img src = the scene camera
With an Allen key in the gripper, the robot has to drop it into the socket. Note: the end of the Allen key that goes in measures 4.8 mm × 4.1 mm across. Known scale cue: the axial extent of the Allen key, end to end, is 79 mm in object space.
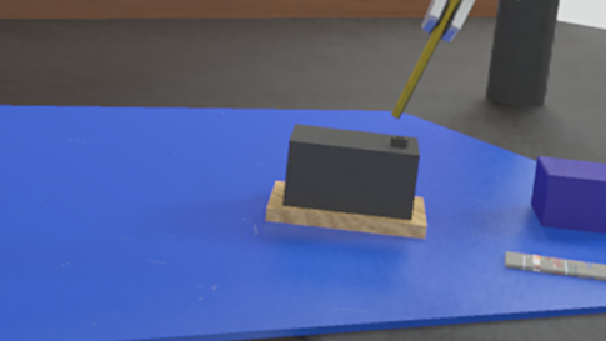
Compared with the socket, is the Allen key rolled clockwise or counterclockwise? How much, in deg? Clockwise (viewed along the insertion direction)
Can't tell exactly from this view: probably between 9° clockwise and 49° counterclockwise. I'd look again from closer, or from another side.
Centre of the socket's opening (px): [399, 137]
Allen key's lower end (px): [394, 117]
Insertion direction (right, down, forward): [-0.11, 0.97, 0.21]
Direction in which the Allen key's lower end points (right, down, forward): [-0.44, 0.87, 0.21]
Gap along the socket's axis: 9.2 mm
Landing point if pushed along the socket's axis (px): [392, 136]
